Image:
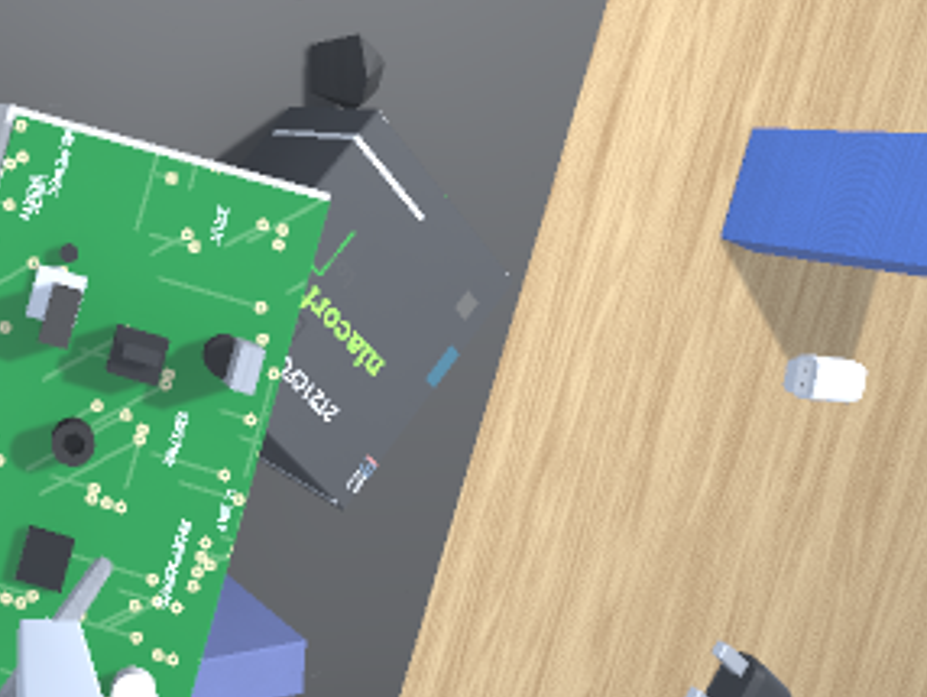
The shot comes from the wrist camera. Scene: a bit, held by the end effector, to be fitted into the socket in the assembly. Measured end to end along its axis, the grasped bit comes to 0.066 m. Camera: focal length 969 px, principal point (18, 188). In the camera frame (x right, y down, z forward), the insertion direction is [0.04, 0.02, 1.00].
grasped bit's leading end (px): (102, 565)
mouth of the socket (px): (73, 445)
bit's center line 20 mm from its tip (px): (71, 612)
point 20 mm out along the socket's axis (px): (75, 478)
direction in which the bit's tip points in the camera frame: [0.30, 0.06, 0.95]
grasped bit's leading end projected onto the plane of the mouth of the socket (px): (100, 544)
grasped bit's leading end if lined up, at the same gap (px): (74, 460)
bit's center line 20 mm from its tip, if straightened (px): (109, 620)
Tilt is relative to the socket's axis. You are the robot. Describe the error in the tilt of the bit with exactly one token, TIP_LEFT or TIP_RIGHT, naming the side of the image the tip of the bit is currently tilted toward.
TIP_RIGHT
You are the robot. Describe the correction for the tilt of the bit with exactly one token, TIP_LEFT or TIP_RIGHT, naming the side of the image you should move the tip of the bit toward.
TIP_LEFT
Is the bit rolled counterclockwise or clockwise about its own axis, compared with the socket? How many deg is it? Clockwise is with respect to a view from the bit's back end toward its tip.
Hard to tell from this view: probably between 21° clockwise and 20° counterclockwise. A closer look or another angle would help.
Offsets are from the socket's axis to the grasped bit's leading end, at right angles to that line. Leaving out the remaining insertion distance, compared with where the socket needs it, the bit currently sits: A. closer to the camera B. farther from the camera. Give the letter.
B
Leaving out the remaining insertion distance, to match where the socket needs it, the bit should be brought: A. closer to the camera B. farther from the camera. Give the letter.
A
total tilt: 15°
